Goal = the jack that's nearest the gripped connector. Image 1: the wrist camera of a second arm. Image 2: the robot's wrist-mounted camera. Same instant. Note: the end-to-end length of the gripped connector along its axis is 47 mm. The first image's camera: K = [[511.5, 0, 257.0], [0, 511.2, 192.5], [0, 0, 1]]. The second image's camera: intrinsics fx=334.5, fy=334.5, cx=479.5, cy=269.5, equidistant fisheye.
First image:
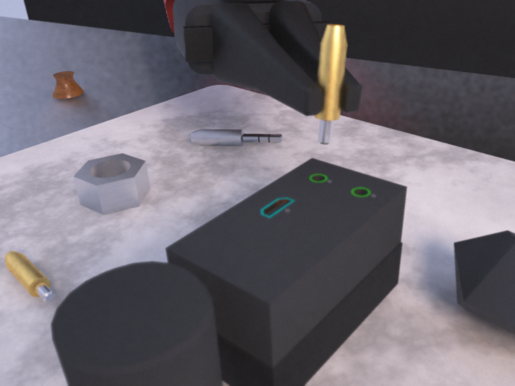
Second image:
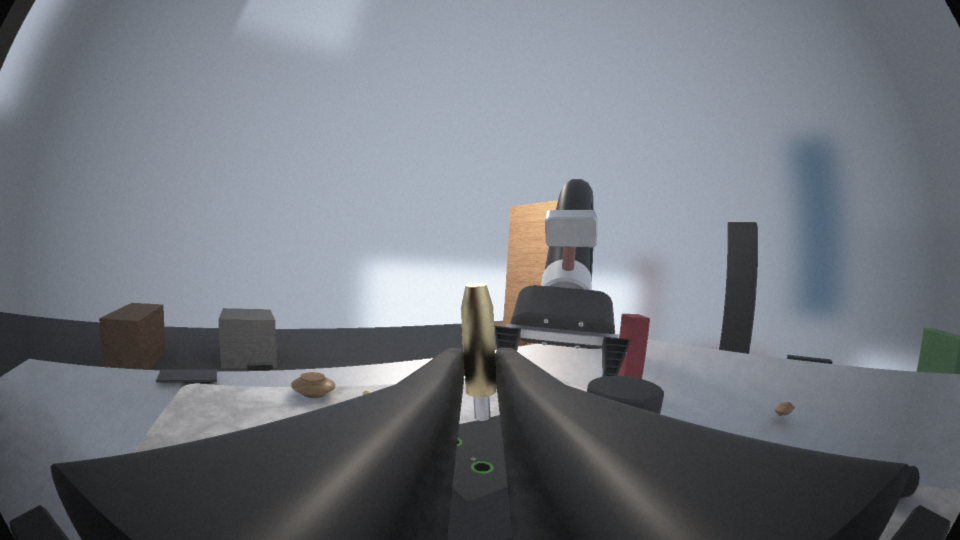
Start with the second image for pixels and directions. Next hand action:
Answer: Tilt the gripped connector's upper end 6 degrees to the right and 5 degrees away from the viewer, pivoting on its tip. Move the gripped connector 1.3 mm to the right and 3.6 mm toward the viewer. Then push it straight in.
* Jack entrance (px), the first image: (318, 178)
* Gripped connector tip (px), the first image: (324, 143)
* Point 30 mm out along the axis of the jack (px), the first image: (319, 113)
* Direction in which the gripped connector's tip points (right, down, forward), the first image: [-0.04, 0.92, 0.40]
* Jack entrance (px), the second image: (482, 467)
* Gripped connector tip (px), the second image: (482, 418)
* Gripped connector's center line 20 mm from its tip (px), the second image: (479, 366)
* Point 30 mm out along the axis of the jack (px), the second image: (488, 391)
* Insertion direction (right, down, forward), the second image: [-0.07, 1.00, 0.00]
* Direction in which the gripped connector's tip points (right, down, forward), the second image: [0.05, 1.00, 0.08]
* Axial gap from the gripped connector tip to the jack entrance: 18.1 mm
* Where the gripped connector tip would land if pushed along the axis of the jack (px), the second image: (479, 461)
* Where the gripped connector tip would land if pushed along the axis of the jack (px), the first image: (323, 181)
